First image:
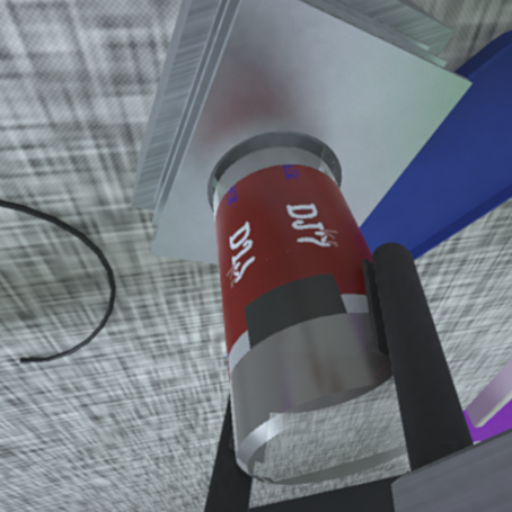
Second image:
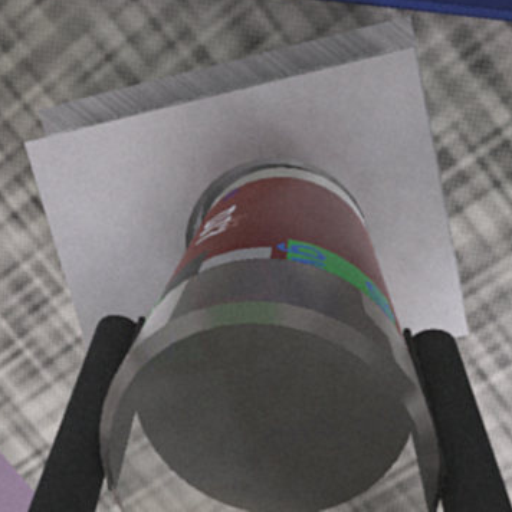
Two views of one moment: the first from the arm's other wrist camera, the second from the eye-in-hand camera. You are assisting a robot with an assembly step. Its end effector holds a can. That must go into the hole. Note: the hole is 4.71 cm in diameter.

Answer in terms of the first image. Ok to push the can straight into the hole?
Not yet. Swing the can's back end 2.8° away from the camera, pivoting on its leading end. Move the can 1.2 mm right and 1.9 mm towards the camera. Then slide it straight in.
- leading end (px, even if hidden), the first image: [274, 195]
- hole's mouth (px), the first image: [276, 189]
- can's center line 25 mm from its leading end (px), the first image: [287, 242]
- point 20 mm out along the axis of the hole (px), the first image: [286, 227]
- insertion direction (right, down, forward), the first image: [-0.18, -0.67, 0.72]
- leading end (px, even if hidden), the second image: [283, 247]
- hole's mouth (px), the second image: [275, 247]
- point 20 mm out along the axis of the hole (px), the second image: [275, 273]
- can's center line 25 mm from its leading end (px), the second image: [280, 283]
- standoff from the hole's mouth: 1.2 mm
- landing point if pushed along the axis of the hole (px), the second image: [283, 245]
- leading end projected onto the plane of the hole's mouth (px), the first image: [274, 193]
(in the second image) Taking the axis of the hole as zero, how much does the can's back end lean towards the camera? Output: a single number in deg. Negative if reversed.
-1.5
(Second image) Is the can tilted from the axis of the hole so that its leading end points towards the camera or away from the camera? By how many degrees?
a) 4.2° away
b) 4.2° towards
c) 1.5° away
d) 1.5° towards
d
